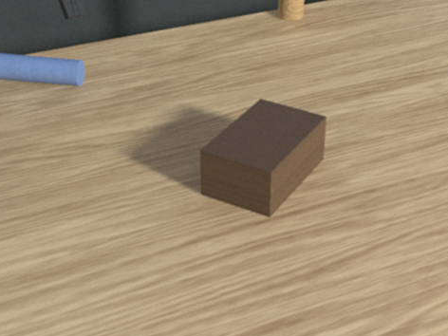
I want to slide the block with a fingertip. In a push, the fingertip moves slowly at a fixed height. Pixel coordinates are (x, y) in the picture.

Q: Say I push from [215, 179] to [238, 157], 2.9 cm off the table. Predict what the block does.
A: It slides along with almost no turn.
